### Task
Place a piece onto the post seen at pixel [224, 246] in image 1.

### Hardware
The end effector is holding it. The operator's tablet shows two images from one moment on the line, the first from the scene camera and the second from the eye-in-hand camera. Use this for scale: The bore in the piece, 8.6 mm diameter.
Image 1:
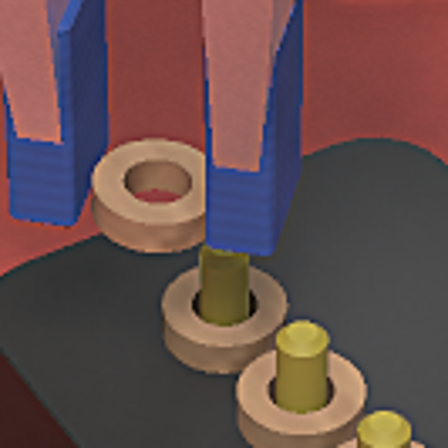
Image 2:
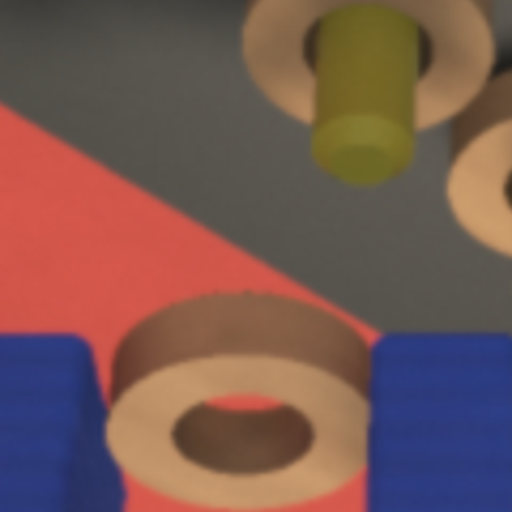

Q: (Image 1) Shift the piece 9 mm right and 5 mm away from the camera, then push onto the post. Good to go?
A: Not yet. Tilt the piece's back end 3 degrees left, pivoting on its leading end. Then make that move, and guide it straight on.
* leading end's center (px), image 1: (156, 211)
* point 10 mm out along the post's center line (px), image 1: (224, 186)
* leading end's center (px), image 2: (244, 369)
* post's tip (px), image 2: (361, 165)
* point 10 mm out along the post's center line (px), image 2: (355, 292)
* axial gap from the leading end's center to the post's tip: 10 mm
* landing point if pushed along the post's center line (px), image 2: (256, 239)
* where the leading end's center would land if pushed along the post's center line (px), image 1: (157, 274)
